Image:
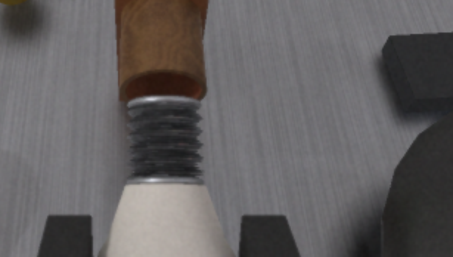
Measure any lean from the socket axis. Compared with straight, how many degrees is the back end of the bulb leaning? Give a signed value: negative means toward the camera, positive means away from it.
+16°
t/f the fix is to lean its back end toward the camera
true
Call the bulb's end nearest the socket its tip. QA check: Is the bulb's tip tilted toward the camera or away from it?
The tip is tilted 16° toward the camera.
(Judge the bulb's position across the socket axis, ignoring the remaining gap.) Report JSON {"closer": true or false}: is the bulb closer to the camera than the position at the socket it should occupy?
{"closer": true}
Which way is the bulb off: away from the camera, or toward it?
toward
